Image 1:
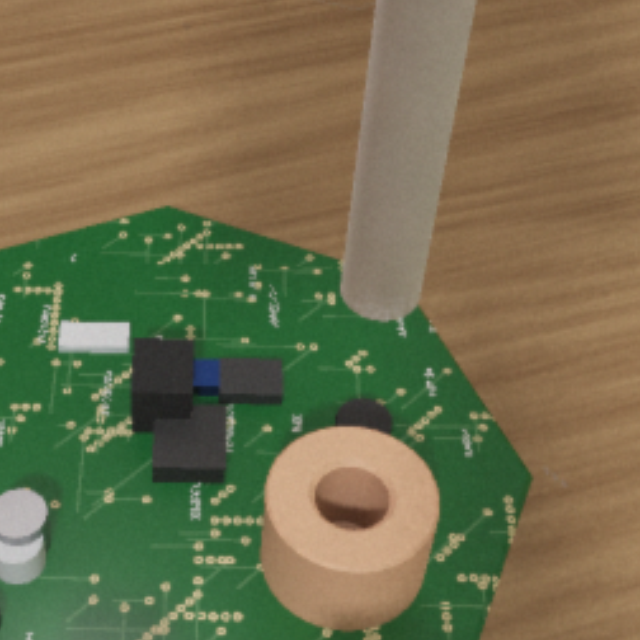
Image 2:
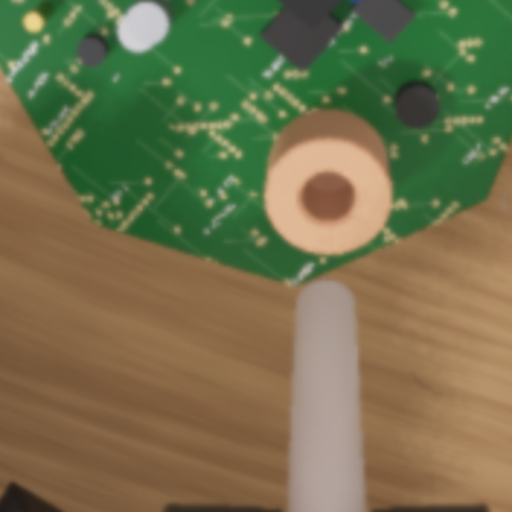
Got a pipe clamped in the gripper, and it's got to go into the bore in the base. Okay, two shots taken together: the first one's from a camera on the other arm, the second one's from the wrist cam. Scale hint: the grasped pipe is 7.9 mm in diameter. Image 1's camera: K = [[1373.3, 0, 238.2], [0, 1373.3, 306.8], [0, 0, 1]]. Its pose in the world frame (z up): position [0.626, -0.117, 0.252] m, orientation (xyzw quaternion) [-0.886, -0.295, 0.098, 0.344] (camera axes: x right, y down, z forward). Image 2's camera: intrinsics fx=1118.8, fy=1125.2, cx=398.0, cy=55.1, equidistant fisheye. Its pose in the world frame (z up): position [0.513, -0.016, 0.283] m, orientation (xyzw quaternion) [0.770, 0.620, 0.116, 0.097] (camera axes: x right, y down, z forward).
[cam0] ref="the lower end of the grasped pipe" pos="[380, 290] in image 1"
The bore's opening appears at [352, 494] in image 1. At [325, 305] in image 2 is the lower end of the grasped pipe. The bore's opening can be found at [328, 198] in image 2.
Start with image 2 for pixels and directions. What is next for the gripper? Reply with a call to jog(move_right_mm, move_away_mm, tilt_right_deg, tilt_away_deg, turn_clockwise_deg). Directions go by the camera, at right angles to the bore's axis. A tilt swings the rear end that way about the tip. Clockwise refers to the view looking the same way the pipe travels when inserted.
jog(0.4, 0.3, 0, 0, 0)
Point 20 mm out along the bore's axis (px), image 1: [369, 388]
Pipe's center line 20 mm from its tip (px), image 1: [404, 136]
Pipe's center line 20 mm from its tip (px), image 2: [325, 389]
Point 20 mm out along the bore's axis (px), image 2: [328, 254]
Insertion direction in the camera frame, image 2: [-0.06, -0.29, 0.95]
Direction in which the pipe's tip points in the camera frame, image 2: [-0.06, -0.29, 0.95]
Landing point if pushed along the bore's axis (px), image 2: [325, 196]
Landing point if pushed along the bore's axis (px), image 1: [348, 494]
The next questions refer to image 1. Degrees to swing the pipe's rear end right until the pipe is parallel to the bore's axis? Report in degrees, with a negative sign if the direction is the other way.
0.0
